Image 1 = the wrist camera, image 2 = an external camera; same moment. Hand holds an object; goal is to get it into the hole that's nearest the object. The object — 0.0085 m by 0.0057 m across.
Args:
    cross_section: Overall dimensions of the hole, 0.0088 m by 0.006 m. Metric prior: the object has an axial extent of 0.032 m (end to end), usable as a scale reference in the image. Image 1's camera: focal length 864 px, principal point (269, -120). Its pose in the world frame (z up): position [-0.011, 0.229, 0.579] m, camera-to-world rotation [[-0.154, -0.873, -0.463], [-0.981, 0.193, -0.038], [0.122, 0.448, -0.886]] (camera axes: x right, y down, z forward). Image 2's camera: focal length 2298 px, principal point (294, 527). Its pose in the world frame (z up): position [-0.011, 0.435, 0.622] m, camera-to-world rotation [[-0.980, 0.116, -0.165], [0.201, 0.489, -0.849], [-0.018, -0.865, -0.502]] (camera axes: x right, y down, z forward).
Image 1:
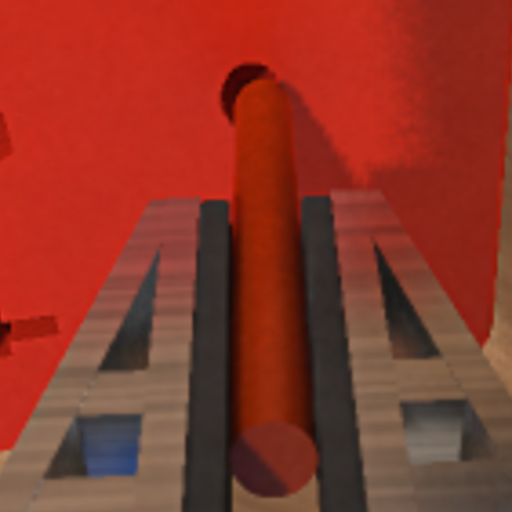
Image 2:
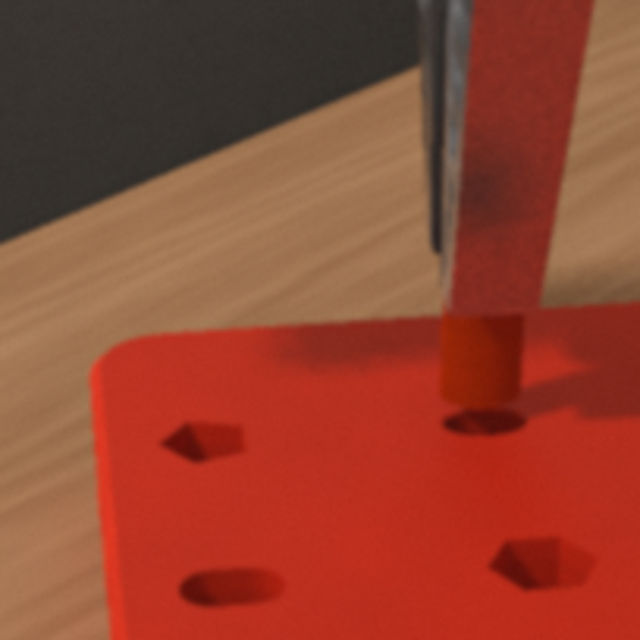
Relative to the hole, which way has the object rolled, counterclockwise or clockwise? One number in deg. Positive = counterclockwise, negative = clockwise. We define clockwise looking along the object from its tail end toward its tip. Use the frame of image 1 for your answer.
-2

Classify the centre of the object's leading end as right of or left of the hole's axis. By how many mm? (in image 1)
right, 0.9 mm
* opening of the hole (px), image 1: (251, 99)
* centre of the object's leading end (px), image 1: (263, 113)
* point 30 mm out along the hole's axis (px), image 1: (296, 386)
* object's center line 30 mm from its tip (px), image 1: (272, 425)
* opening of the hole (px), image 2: (485, 421)
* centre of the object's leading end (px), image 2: (480, 393)
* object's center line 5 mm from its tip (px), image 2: (481, 352)
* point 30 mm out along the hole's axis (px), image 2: (492, 146)
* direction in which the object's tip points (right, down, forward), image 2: [0.01, 0.81, 0.58]
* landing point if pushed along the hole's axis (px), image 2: (479, 417)
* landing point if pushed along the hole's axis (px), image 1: (260, 94)

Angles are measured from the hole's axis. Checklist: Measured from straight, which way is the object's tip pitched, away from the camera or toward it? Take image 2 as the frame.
The tip is pitched 5° away from the camera.

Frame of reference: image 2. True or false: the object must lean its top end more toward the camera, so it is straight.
False
